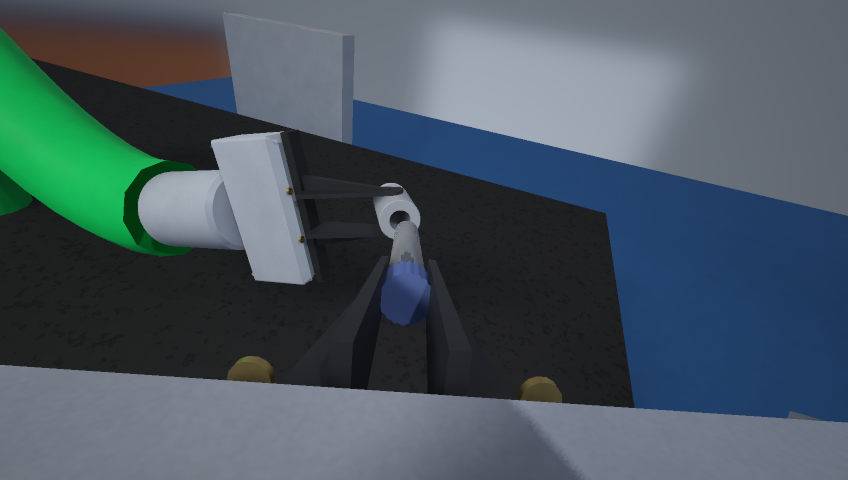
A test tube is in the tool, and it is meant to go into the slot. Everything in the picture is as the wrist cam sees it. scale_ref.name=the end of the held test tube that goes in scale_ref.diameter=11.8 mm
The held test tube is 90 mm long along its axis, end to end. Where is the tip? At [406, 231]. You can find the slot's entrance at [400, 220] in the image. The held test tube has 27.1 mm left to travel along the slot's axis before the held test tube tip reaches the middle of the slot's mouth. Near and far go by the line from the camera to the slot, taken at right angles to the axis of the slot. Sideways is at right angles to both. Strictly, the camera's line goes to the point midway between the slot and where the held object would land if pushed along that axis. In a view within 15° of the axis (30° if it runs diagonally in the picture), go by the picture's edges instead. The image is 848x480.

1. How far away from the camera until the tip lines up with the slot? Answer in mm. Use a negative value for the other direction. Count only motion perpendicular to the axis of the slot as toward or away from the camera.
+3
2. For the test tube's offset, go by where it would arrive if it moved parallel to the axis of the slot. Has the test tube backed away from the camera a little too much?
No
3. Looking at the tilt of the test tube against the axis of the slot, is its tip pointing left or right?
Right
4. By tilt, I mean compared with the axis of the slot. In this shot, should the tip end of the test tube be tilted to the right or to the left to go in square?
It should be tilted to the left.
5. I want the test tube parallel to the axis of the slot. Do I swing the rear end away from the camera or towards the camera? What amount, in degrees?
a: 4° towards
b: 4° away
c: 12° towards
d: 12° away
d
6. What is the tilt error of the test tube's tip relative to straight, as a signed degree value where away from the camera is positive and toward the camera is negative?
+12°
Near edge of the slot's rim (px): [395, 211]
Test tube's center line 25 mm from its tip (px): [406, 242]
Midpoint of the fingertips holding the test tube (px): [407, 272]
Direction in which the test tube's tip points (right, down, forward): [-0.05, -0.22, 0.97]
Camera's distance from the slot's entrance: 20.7 cm
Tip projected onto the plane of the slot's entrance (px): [399, 216]
